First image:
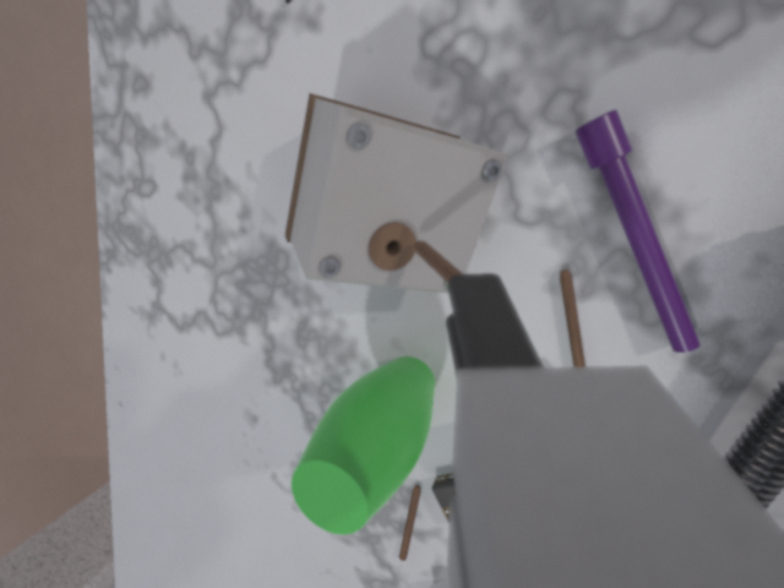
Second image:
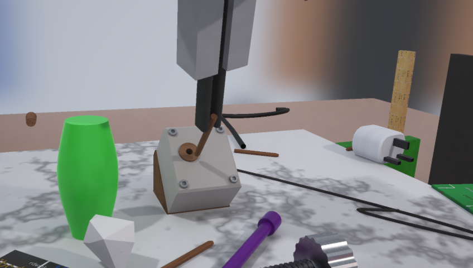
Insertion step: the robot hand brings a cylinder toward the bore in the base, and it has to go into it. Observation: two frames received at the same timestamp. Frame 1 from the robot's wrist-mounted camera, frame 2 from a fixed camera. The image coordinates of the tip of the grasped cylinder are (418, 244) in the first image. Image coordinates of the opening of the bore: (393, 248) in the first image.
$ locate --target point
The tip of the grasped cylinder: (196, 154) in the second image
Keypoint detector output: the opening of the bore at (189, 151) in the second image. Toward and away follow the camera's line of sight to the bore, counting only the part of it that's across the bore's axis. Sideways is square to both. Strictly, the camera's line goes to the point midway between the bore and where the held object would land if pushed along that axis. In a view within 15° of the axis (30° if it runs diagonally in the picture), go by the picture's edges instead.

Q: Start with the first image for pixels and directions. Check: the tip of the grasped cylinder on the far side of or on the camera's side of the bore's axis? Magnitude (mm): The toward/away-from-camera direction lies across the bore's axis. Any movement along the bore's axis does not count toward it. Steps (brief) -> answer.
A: The first image: tip at (418, 244), bore at (393, 248)
The second image: tip at (196, 154), bore at (189, 151)
Let g be the gap along the axis, d the offset away from the first image's camera, and s the offset downward in the first image
s ≈ -5.7 mm
In the first image it looks 4.3 mm out along the axis: 0.49 g + 0.87 d + 0.04 s = 4.3
In the second image it looks -0.3 mm out along the axis: 0.55 g - 0.84 d = -0.3
Solving: g = 4.0 mm, d = 3.0 mm
=> Far side, 3.0 mm
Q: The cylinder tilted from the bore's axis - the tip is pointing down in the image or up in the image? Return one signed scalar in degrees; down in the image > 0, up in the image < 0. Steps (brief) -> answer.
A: Tip at (418, 244)
20 mm back along its center line: (449, 272)
If it were straight, that would be at (449, 272)
The difference has a component of 0.0 px down in the image
At about 3.99 px/mm, that's 0.0 / 3.99 = 0.0 mm
Its tail end leans asin(0.0 / 20) = 0° that way
=> 0
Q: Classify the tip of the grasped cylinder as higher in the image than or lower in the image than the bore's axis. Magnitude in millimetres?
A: Higher, 5.7 mm
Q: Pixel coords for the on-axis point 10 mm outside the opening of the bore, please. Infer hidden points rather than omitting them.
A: (406, 261)
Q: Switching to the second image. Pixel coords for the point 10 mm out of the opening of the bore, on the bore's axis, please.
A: (192, 144)
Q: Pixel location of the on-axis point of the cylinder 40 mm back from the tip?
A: (211, 123)
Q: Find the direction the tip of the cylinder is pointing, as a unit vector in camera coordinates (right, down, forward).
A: [-0.31, 0.54, 0.78]
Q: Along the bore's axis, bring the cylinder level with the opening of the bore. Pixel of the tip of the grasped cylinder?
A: (195, 157)
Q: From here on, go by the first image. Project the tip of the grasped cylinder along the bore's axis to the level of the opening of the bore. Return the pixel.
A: (412, 240)
